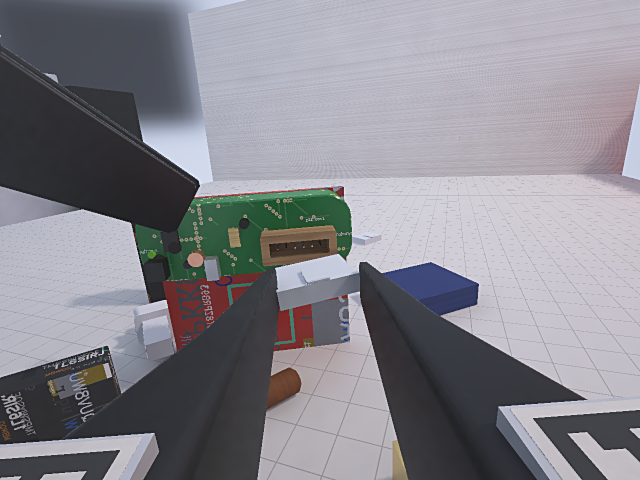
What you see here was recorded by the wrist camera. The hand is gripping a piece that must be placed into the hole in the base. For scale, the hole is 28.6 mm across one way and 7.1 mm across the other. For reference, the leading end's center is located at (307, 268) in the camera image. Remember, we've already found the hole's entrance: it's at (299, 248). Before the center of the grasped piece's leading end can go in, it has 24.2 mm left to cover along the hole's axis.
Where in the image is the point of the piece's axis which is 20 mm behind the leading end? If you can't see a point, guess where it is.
(318, 287)
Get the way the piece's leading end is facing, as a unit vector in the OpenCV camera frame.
[-0.24, -0.27, 0.93]
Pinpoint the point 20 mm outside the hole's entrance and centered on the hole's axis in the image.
(302, 262)
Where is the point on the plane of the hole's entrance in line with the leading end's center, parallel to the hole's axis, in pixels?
(303, 250)
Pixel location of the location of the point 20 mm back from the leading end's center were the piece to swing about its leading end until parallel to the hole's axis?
(311, 288)
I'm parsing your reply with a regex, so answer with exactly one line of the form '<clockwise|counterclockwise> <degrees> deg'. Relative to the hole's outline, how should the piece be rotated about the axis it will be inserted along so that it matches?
clockwise 5 deg
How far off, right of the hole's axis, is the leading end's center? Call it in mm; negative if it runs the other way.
1.6
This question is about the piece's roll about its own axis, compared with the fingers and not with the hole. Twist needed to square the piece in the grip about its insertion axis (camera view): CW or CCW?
CW
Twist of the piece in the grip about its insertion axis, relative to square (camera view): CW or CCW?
CCW
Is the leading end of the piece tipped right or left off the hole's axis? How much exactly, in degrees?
left, 7°
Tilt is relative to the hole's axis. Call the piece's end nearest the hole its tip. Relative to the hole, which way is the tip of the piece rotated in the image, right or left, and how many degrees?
Left, 7 degrees
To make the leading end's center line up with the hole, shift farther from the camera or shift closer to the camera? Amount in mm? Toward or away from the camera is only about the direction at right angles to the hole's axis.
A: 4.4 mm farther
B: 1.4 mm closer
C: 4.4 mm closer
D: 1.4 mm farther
B
